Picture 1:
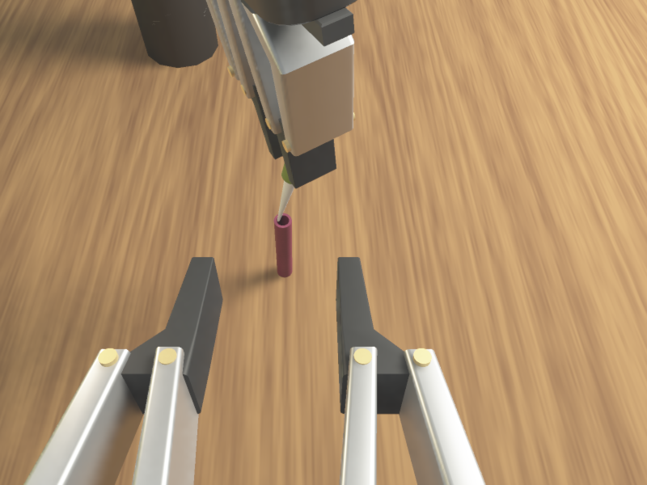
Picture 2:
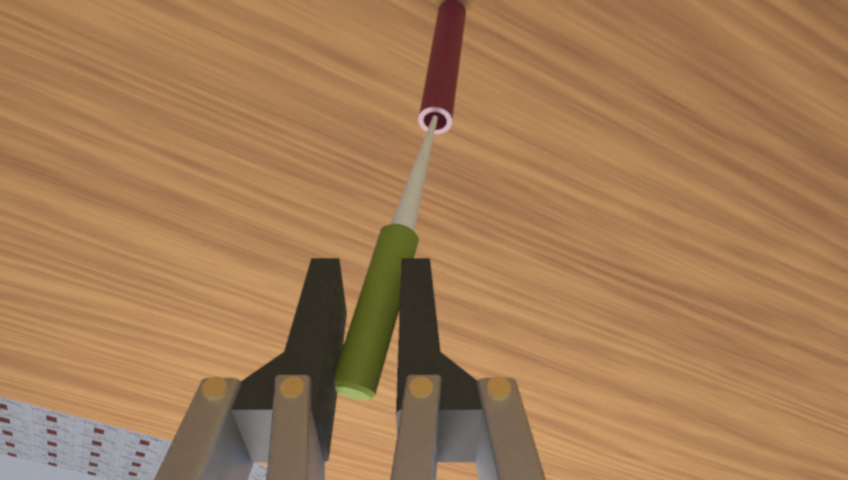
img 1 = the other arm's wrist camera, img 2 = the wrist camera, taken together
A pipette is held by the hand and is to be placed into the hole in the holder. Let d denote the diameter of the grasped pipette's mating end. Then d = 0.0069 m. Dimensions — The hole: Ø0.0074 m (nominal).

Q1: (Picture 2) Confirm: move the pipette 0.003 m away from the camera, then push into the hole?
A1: Not yet. Tilt the pipette's tail end 6 deg right and 9 deg toward the camera, pivoting on its tip. Then make that move, and slide it straight in.
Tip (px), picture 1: (278, 220)
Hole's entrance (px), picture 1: (282, 220)
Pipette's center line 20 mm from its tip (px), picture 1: (284, 200)
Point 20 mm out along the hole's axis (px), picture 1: (282, 199)
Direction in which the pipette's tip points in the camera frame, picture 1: [-0.23, 0.48, 0.84]
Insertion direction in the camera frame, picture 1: [-0.04, 0.53, 0.85]
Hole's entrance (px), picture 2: (435, 120)
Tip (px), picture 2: (435, 117)
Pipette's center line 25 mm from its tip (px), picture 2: (415, 184)
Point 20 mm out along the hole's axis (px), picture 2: (428, 166)
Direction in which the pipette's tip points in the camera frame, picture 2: [0.23, -0.84, 0.48]
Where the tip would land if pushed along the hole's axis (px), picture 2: (435, 114)
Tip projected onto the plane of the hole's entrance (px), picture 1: (278, 221)
